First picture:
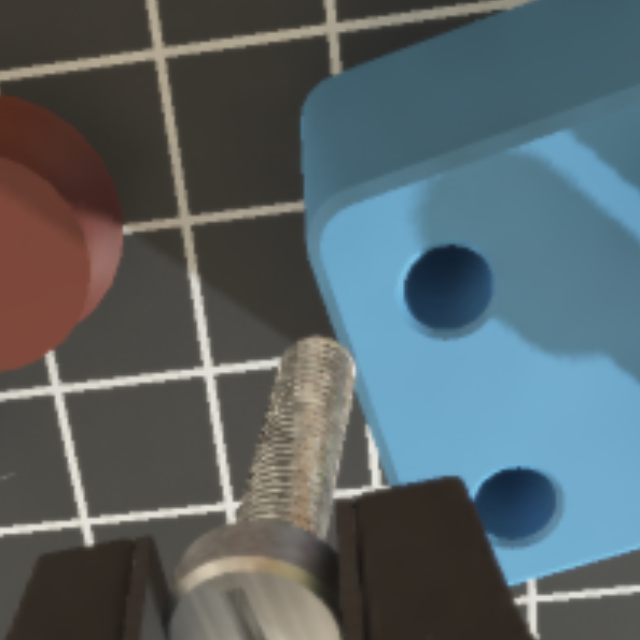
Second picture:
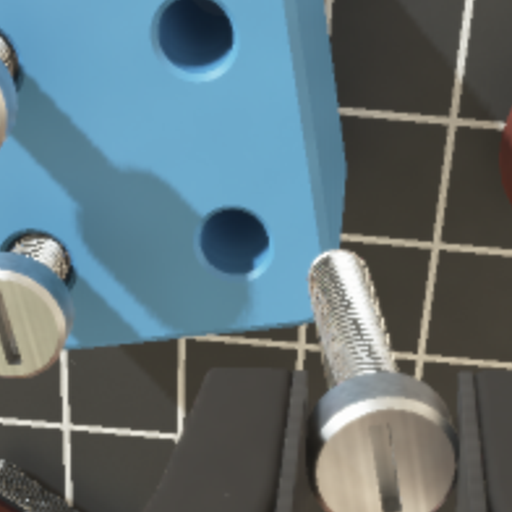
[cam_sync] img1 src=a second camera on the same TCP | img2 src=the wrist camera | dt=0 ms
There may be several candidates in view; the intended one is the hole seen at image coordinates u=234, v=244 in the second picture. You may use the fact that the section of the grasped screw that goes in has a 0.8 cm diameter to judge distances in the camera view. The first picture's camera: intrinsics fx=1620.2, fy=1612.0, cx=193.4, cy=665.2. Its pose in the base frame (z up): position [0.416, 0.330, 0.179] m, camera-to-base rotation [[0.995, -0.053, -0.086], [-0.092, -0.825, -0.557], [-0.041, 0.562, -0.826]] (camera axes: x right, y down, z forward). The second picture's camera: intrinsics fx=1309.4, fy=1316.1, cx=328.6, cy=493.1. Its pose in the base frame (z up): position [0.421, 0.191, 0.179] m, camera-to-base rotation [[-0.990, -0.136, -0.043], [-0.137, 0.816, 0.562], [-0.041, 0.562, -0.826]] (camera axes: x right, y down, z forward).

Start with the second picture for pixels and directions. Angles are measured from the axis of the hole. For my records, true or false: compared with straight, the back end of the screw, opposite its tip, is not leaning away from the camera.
True

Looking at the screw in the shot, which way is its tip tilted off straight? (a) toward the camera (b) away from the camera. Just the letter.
b

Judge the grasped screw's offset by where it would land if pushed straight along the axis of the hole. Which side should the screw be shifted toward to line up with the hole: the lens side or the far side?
the far side

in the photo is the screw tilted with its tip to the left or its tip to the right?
left

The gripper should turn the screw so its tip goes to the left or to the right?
So the tip goes to the right.

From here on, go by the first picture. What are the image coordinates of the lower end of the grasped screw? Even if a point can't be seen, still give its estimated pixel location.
(317, 370)

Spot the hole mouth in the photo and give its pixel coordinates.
(448, 291)

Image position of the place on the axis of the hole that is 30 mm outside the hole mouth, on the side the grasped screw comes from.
(478, 413)

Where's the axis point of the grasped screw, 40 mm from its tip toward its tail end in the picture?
(266, 593)

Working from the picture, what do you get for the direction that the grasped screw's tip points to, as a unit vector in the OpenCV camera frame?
[0.17, -0.60, 0.78]

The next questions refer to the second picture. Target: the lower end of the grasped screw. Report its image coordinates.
(337, 277)

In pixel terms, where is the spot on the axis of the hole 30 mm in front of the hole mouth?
(207, 350)

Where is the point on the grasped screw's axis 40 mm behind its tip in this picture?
(377, 435)

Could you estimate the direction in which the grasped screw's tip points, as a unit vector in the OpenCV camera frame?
[-0.09, -0.54, 0.84]

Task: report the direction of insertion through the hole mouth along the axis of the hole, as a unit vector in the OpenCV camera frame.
[0.04, -0.56, 0.83]

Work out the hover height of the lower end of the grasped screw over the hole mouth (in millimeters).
11.5 mm

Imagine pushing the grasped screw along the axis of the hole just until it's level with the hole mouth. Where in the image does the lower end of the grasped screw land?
(340, 240)

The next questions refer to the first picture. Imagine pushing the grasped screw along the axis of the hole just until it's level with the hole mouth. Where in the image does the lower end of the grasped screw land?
(315, 326)

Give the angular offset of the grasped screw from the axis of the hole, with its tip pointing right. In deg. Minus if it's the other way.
8

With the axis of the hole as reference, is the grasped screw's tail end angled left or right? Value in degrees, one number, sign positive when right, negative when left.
-8

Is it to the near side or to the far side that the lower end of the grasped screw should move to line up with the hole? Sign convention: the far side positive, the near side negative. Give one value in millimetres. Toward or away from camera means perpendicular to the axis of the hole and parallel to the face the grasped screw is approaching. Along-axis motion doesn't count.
-1.3

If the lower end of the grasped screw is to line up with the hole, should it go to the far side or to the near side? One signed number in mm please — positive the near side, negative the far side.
1.3
